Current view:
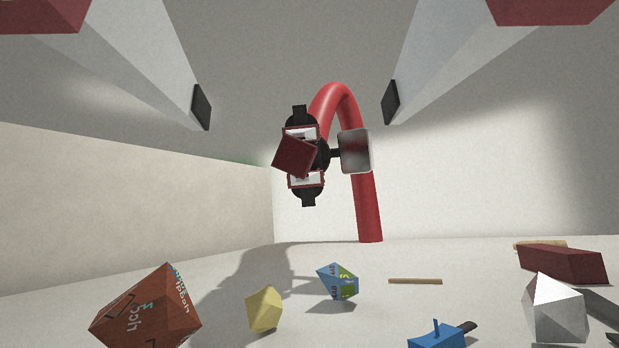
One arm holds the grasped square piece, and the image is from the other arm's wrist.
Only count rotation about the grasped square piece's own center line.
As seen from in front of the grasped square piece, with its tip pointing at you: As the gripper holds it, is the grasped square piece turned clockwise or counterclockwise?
clockwise
